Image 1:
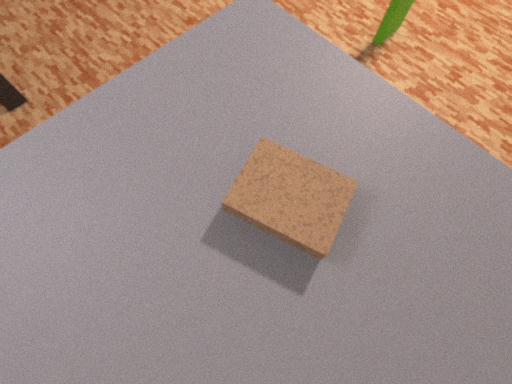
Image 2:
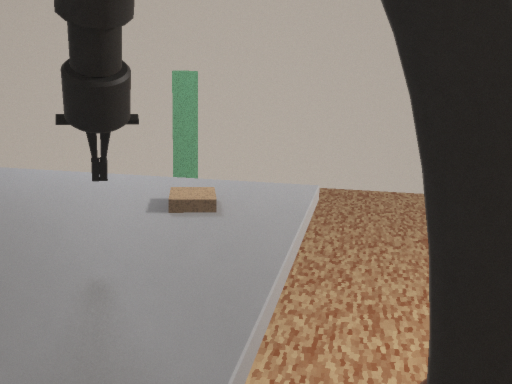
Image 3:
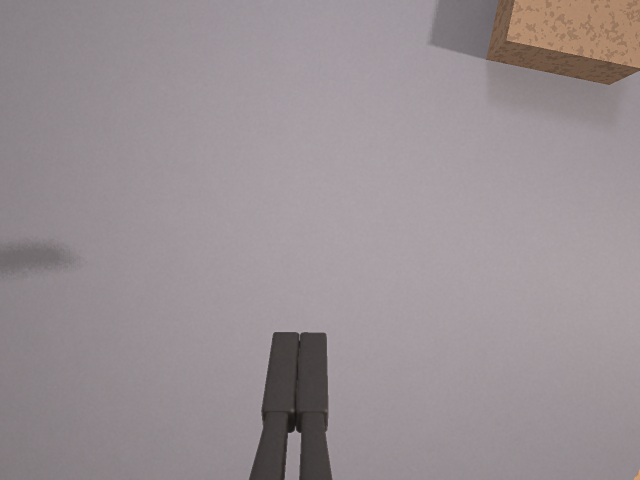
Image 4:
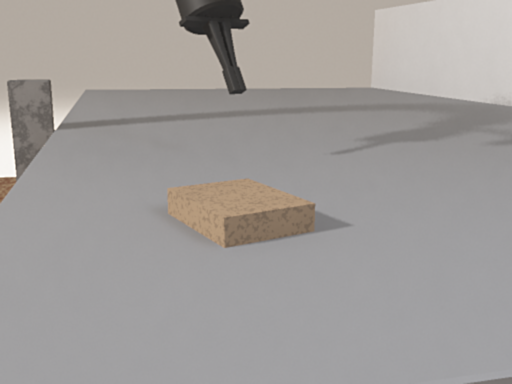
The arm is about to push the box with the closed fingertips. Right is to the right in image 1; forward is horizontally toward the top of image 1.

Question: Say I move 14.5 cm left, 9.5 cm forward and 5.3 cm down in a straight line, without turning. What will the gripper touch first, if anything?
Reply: Nothing
